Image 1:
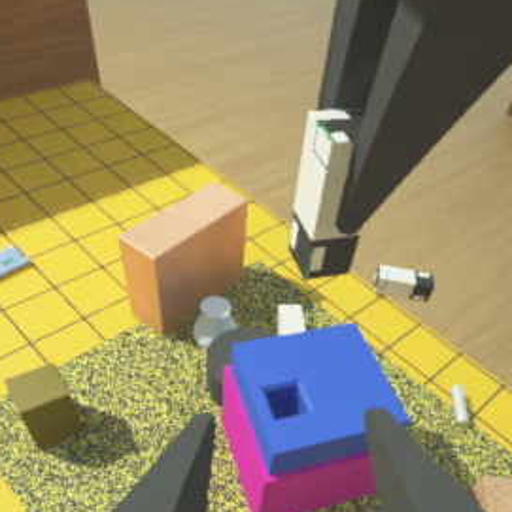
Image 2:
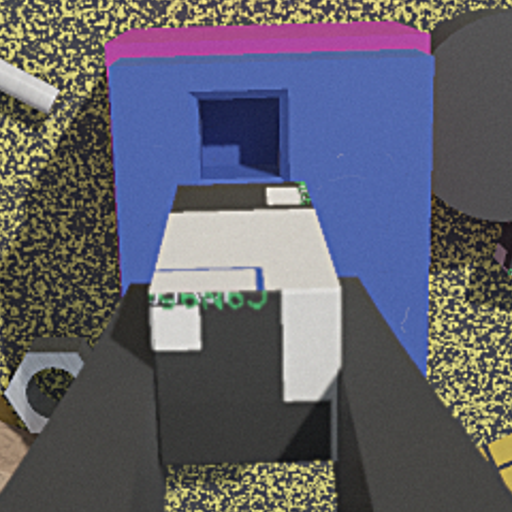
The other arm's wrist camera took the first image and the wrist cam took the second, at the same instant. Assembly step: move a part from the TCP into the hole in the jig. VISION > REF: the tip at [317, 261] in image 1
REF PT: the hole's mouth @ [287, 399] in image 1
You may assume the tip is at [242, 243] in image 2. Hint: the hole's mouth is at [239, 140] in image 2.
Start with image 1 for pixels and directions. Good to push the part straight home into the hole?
Yes. It's lined up and straight, so guide it straight in.
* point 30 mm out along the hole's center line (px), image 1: [296, 360]
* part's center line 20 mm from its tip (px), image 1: [329, 210]
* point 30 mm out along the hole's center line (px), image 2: [240, 167]
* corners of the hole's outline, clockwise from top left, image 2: [197, 100], [279, 98], [280, 179], [200, 181]
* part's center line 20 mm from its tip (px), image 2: [244, 289]
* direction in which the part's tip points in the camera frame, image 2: [0.00, -0.27, 0.96]
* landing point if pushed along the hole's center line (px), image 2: [239, 140]
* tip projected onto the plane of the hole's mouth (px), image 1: [287, 399]
